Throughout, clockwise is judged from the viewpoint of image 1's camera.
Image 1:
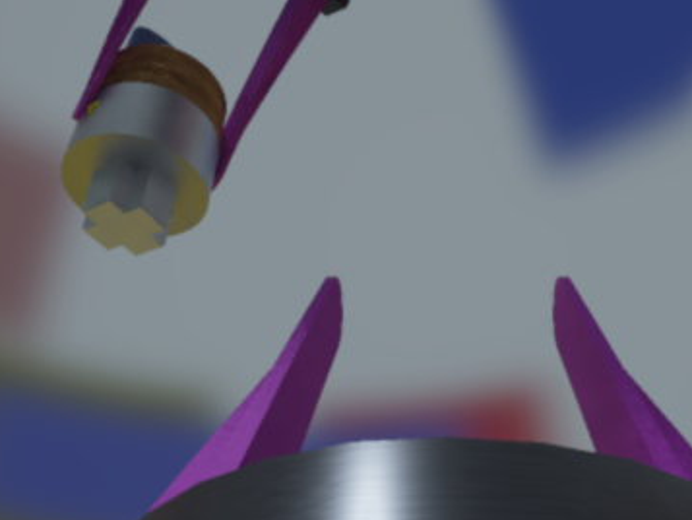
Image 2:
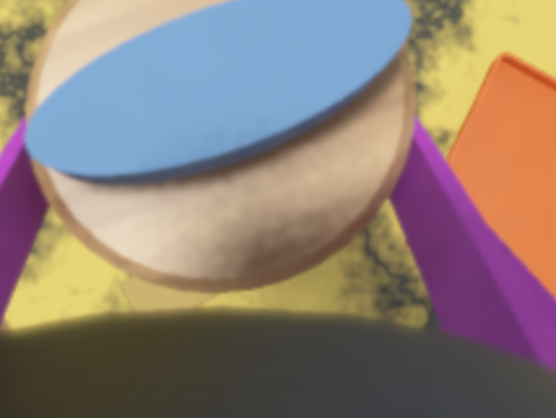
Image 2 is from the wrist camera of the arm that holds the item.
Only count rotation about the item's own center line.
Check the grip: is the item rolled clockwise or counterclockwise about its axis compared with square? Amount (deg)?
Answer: Clockwise, 20°
